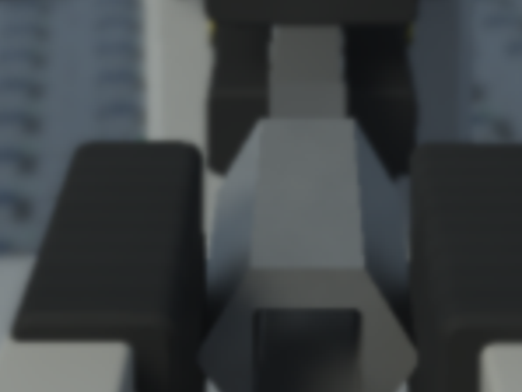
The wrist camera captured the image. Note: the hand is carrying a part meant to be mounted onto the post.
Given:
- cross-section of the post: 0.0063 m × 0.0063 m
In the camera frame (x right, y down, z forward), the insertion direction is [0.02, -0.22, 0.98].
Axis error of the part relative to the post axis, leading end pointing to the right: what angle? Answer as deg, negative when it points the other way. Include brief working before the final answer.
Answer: Leading end at (307,191)
20 mm back along its center line: (307,316)
If it were straight, that would be at (307,316)
The difference has a component of 0.0 px to the right
At about 15.61 px/mm, that's 0.0 / 15.61 = 0.0 mm
Its back end leans asin(0.0 / 20) = 0° that way
=> 0
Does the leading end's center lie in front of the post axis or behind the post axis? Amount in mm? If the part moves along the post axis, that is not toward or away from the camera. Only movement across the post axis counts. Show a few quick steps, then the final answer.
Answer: Leading end at (307,191), post at (307,117)
Gap along the axis ≈ 15.4 mm
Pushed straight on, it lands at (307,117)
Its miss has a component of 0.0 px away from the viewer
Scale that way ≈ 11.14 px/mm
Offset = 0.0 / 11.14 = 0.0 mm
=> 0.0 mm
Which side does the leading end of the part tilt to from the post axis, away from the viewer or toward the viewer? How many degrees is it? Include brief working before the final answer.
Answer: If it were straight, the part would be seen about 23° from end-on
It's seen about 23° from end-on
Its back end leans 23 - 23 = 0°
=> 0°
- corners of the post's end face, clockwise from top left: (269,82), (344,82), (344,153), (269,153)
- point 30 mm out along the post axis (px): (307,278)
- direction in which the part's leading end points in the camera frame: [0.02, -0.22, 0.98]
